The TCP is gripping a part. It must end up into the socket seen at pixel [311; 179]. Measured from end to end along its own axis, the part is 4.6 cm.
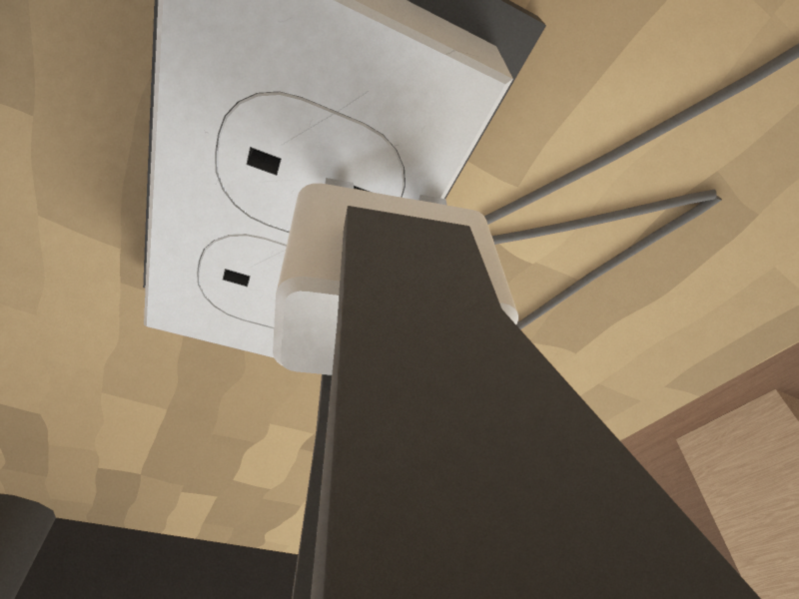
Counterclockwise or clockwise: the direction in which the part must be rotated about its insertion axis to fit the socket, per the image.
clockwise

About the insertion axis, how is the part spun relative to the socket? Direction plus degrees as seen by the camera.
CCW 10°

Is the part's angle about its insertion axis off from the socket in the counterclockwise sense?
Yes.

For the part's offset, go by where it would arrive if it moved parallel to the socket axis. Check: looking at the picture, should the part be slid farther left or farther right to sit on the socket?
Farther left

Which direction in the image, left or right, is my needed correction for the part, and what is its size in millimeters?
Left, 17.4 mm

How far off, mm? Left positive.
-17.4 mm

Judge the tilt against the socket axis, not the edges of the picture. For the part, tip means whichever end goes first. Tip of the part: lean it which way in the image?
Right

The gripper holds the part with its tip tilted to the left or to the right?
The tip is tilted to the left.

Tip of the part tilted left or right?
Left

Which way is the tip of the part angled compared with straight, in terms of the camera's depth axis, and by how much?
Away from the camera, 2°

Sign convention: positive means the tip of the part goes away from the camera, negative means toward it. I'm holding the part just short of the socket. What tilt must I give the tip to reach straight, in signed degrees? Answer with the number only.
-2
